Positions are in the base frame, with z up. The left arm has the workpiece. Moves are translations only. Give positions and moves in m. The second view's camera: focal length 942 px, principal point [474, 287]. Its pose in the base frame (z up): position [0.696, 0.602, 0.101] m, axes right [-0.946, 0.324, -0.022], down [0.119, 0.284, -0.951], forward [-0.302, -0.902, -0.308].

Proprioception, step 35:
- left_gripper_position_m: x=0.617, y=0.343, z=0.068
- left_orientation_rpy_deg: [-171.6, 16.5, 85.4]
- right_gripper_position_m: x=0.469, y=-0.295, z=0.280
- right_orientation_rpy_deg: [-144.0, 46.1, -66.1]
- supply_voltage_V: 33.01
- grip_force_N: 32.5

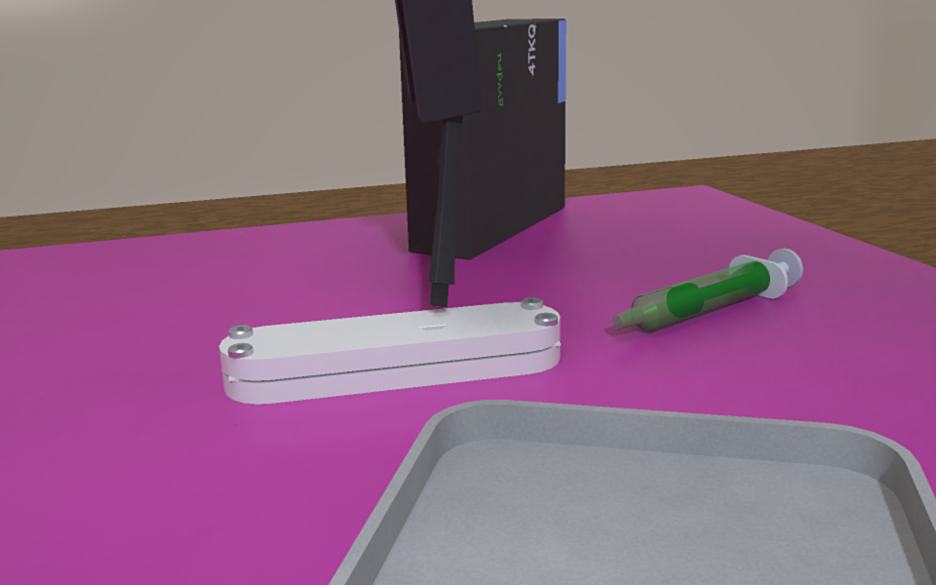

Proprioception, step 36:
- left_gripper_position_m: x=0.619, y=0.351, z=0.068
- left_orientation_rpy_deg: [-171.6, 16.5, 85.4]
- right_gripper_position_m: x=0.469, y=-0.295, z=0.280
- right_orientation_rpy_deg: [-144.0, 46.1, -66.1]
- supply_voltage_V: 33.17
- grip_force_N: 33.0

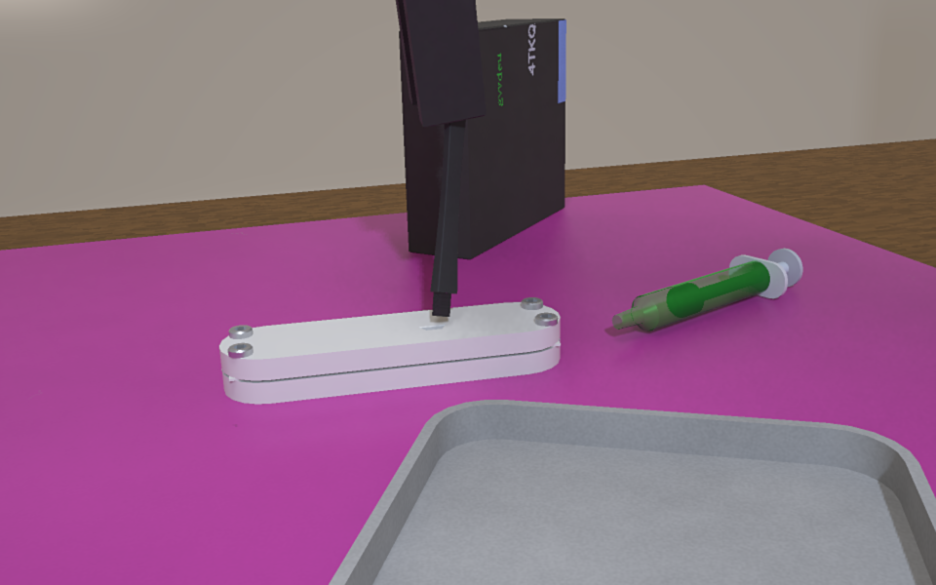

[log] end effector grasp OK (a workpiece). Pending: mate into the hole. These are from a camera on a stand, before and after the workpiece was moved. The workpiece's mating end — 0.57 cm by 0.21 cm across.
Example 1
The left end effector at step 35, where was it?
x=0.617, y=0.343, z=0.068
